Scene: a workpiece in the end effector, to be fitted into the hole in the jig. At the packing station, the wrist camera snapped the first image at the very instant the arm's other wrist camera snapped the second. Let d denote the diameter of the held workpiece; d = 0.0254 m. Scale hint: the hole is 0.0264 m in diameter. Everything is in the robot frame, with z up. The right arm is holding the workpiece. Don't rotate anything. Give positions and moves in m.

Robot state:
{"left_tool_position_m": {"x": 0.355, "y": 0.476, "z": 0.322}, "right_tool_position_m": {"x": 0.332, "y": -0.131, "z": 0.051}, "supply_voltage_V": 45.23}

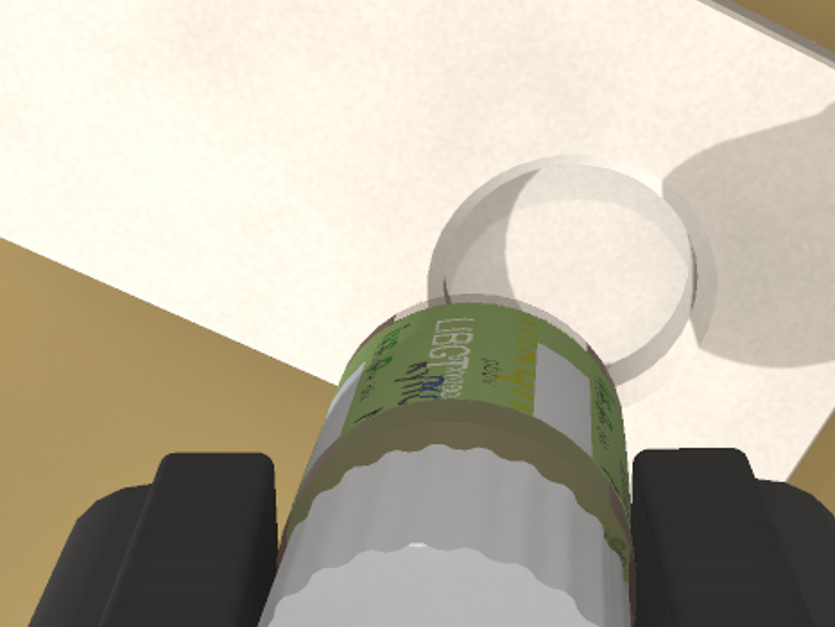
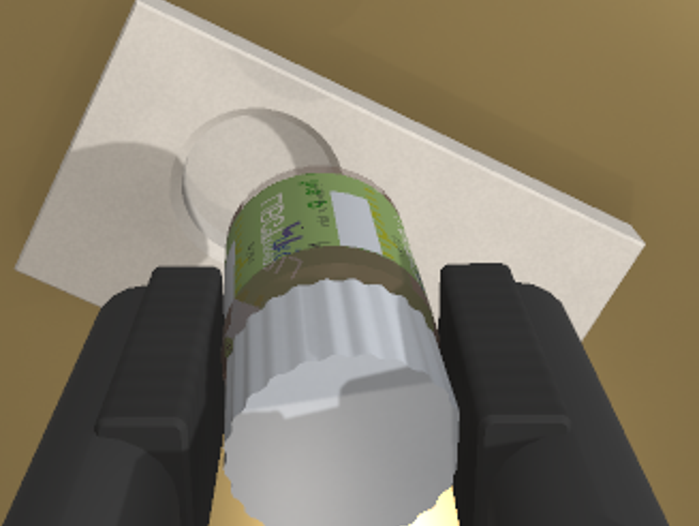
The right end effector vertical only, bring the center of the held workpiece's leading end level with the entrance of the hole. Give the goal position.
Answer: {"x": 0.332, "y": -0.131, "z": 0.030}

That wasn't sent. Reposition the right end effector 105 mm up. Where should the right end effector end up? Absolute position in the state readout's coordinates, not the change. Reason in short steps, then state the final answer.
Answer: Now at {"x": 0.332, "y": -0.131, "z": 0.051}
Move by {"x": 0.000, "y": 0.000, "z": 0.105}
x: 0.332 + 0.000 = 0.332
y: -0.131 + 0.000 = -0.131
z: 0.051 + 0.105 = 0.156
Final answer: {"x": 0.332, "y": -0.131, "z": 0.156}

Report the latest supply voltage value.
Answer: 45.23 V
